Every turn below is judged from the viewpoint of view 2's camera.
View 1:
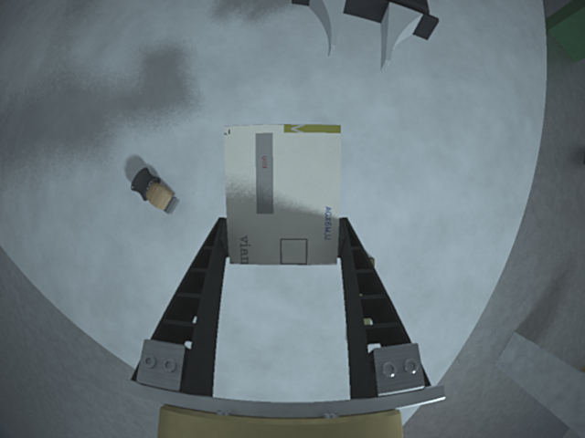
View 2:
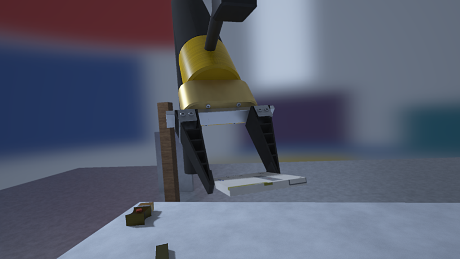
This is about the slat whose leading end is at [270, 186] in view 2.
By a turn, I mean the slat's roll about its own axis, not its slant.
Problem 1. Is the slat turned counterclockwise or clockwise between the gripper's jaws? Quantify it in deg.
1 deg clockwise
